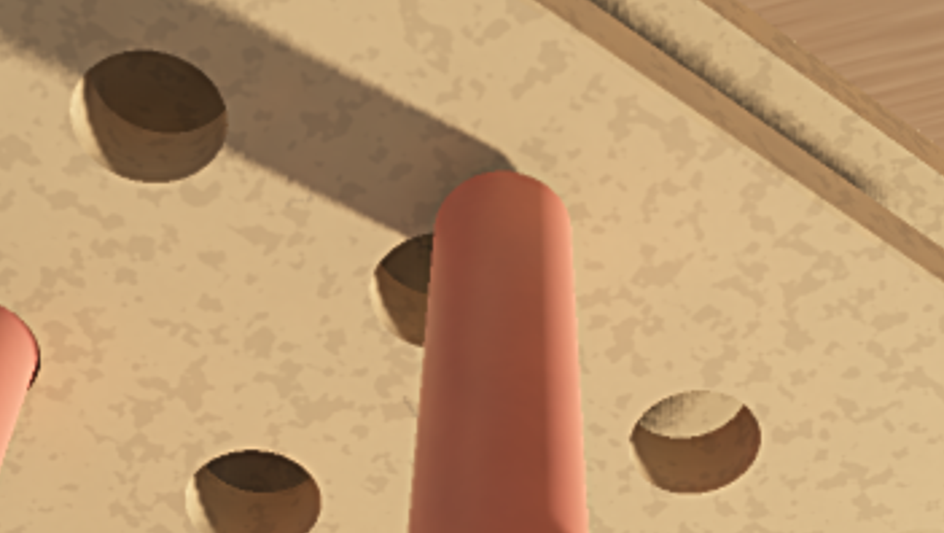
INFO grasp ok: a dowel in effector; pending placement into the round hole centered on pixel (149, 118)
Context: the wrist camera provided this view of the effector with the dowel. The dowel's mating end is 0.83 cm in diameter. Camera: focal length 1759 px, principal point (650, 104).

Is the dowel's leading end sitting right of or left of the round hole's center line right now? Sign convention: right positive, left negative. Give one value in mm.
+21.4

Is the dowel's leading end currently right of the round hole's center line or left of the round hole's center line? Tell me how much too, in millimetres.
Right, 21.4 mm

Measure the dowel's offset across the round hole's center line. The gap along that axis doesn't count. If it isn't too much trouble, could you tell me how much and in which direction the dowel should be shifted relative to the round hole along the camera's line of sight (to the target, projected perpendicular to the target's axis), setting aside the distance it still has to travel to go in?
4.1 mm toward the camera

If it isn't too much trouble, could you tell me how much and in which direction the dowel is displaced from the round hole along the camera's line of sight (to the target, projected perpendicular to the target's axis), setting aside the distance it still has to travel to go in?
4.1 mm away from the camera

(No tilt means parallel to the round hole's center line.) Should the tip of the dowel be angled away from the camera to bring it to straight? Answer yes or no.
no

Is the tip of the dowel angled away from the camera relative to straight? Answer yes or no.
yes

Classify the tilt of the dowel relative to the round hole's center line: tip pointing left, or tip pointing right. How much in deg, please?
Right, 2°

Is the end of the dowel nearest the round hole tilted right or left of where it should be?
right

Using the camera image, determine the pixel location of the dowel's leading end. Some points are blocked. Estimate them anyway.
(503, 222)

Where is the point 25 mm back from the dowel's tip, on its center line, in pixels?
(499, 470)

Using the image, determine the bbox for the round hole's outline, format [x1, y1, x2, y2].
[70, 50, 227, 183]

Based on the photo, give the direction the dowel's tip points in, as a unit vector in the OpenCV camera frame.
[-0.07, -0.42, 0.90]

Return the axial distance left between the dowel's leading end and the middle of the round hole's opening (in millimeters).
0.4 mm

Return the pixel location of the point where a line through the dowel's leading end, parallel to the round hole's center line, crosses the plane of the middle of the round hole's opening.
(503, 218)

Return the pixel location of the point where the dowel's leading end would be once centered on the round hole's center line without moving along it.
(148, 121)
